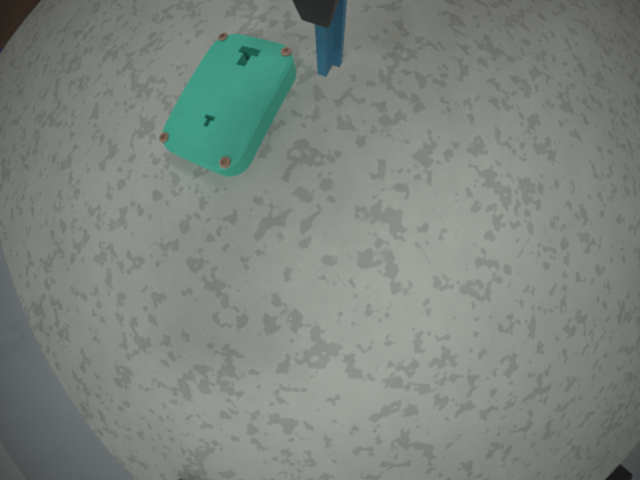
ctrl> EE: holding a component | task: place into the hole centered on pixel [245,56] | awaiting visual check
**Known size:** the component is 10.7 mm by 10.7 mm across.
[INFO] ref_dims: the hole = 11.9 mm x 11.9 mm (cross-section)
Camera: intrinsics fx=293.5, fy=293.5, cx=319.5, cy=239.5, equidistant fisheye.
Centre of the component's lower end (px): (326, 67)
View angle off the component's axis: 35 degrees
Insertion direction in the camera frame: [0.06, -0.01, 1.00]
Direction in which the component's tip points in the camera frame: [0.02, 0.02, 1.00]
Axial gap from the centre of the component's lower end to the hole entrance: 7.8 mm
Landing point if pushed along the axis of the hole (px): (327, 75)
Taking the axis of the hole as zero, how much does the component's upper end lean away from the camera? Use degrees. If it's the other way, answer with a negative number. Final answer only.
1
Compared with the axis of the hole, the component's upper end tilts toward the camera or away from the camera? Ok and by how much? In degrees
Away, 1 degree
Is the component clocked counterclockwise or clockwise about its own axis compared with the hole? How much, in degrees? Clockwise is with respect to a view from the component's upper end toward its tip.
0 degrees
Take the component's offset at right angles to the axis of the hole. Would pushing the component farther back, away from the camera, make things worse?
No
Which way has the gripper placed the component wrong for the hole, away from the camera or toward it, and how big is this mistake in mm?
Toward the camera, 26.6 mm.
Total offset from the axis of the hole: 44.1 mm
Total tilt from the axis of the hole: 2 degrees
